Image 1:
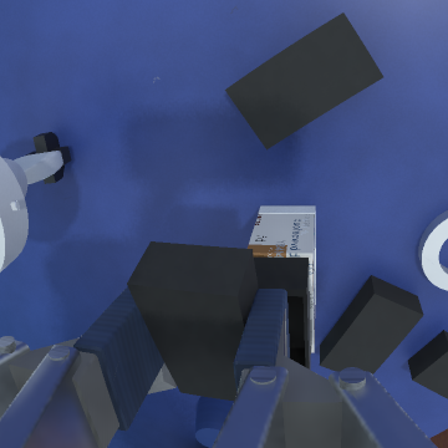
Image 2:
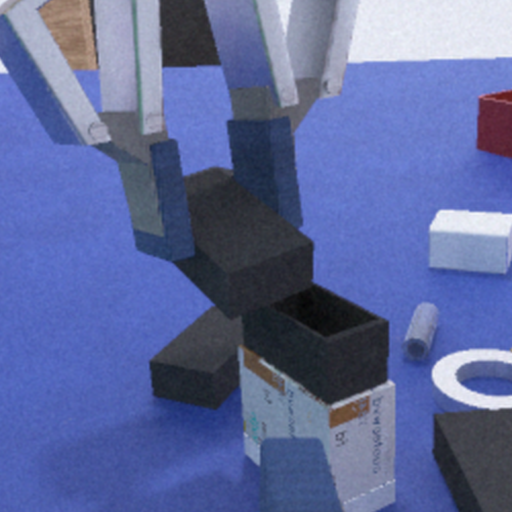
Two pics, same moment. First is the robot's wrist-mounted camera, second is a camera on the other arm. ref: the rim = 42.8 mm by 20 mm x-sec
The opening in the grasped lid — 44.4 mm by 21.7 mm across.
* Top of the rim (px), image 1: (277, 342)
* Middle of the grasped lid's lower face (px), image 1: (217, 310)
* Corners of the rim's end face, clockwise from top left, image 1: (240, 288), (306, 289), (309, 386), (253, 384)
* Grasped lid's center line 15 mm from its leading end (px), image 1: (203, 353)
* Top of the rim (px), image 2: (310, 304)
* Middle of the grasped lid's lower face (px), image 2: (224, 260)
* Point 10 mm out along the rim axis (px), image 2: (308, 271)
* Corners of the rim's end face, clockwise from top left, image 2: (239, 289), (295, 272), (388, 320), (327, 342)
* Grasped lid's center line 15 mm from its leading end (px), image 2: (222, 216)
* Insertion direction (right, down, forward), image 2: [0.08, 0.93, 0.37]
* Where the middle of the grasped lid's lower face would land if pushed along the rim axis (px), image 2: (226, 294)
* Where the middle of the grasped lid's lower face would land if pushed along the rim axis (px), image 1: (224, 288)
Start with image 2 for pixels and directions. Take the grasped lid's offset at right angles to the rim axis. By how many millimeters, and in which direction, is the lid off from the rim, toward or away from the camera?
10 mm away from the camera
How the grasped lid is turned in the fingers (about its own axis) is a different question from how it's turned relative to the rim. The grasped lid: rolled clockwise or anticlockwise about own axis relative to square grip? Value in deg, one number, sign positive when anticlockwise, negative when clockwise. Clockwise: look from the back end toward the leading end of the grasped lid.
+0.5
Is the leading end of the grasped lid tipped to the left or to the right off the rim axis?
Left
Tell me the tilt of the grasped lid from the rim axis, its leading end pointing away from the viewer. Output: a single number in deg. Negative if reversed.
+13.1
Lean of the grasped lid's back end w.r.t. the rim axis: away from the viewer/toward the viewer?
Toward
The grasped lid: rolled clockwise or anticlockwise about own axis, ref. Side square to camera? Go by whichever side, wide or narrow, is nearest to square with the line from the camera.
Anticlockwise
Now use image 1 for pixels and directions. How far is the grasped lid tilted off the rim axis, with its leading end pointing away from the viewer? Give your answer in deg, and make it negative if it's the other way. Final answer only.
-13.2
